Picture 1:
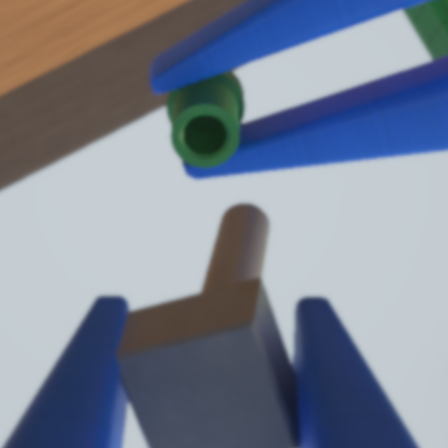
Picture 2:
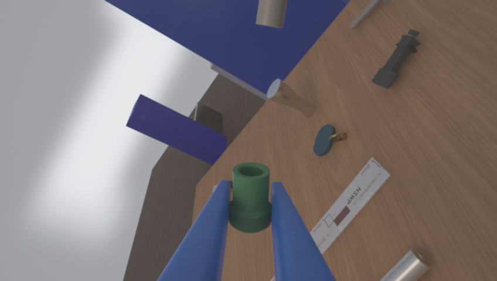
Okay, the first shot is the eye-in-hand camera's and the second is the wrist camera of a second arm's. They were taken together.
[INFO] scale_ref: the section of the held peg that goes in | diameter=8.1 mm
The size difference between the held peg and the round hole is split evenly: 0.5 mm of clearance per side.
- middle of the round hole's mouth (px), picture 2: (251, 170)
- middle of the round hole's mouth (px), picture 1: (205, 136)
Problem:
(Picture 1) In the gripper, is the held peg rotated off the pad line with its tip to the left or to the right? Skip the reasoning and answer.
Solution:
right
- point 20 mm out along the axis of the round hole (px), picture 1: (204, 177)
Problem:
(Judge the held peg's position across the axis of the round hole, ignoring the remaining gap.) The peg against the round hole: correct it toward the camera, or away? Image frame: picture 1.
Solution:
away
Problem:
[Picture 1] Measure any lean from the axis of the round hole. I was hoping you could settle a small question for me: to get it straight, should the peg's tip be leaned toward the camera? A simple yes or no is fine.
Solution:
Yes
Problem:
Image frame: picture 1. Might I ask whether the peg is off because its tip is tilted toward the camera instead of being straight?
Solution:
No
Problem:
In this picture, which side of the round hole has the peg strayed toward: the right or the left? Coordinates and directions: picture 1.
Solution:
It has strayed toward the right.
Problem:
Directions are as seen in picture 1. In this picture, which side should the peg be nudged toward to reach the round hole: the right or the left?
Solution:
It should be nudged toward the left.
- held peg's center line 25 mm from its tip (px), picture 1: (230, 293)
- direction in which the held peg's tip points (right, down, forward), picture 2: [-0.15, 0.94, 0.30]
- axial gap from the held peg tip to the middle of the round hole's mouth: 53 mm
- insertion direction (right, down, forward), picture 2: [-0.02, 0.93, 0.37]
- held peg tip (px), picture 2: (269, 26)
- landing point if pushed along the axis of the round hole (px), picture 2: (262, 181)
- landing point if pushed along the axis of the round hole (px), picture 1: (238, 106)
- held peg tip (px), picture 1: (245, 226)
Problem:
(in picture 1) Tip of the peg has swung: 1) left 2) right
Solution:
2
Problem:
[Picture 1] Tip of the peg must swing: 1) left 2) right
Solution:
1
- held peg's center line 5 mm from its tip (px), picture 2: (272, 8)
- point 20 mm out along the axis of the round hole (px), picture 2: (252, 120)
